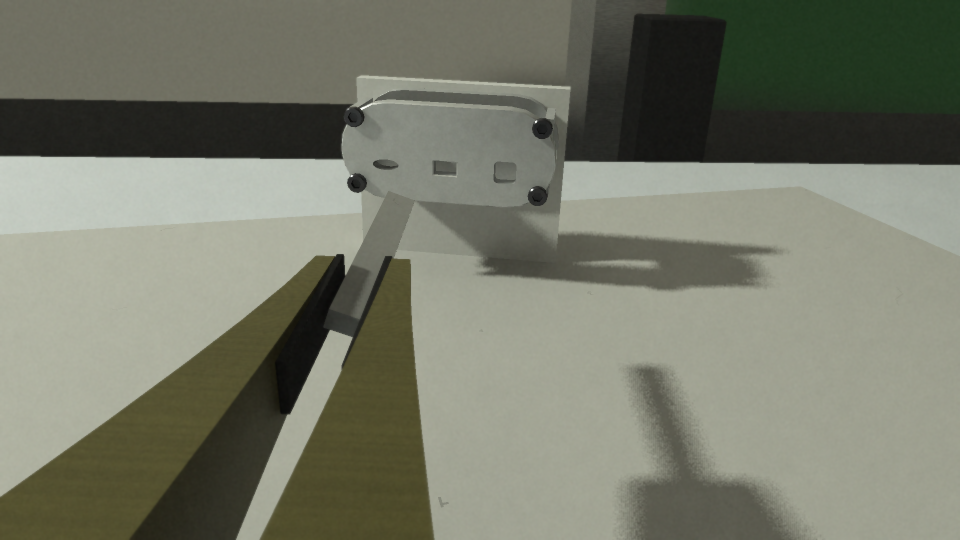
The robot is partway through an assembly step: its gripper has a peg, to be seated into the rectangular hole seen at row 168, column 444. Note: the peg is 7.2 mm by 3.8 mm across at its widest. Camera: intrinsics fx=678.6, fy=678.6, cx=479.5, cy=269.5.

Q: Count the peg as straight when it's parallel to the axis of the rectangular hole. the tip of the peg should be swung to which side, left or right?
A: right

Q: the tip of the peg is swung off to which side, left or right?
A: left

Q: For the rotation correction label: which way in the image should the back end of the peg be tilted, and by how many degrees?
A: Left, 6.0°

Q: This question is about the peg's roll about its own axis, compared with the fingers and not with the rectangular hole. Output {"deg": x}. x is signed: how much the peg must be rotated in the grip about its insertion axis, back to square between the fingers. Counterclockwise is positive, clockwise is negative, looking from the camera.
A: {"deg": 18.8}

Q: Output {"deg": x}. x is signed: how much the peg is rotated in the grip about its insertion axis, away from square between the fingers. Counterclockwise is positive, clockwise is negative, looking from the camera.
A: {"deg": -18.8}

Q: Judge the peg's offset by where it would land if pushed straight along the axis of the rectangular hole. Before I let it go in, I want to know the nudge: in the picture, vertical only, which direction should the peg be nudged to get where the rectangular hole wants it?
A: Down

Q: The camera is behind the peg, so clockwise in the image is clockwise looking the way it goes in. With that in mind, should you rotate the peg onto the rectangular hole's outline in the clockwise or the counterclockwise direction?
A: Rotate it in the counterclockwise direction.

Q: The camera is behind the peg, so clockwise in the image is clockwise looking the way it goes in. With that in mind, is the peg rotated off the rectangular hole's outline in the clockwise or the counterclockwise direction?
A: It's rotated off in the clockwise direction.
